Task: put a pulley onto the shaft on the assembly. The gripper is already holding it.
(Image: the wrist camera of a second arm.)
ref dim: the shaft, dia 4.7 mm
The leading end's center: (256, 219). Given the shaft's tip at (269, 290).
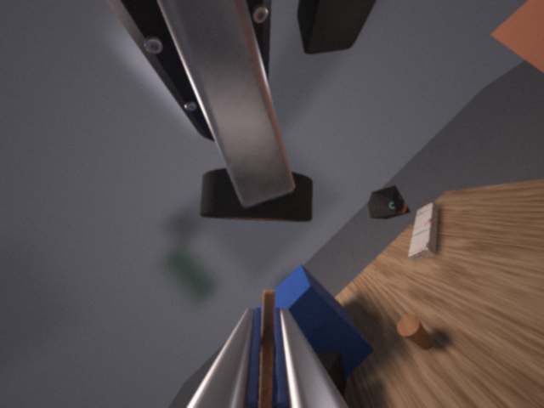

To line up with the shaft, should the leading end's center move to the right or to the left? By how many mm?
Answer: 5.8 mm right
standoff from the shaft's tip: 26.5 mm
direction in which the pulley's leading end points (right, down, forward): [-0.04, 0.99, -0.11]
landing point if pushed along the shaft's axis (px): (253, 292)
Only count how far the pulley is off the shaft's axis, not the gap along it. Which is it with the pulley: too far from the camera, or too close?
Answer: Too close to the camera, 3.2 mm.
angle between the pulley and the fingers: 22°
